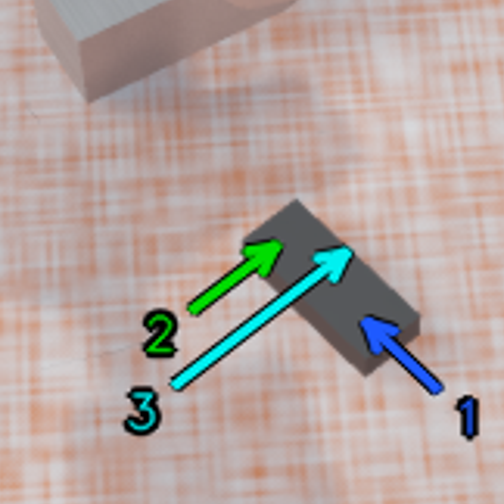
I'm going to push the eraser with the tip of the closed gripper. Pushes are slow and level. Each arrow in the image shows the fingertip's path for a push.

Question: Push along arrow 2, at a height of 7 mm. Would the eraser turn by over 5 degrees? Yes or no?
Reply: Yes
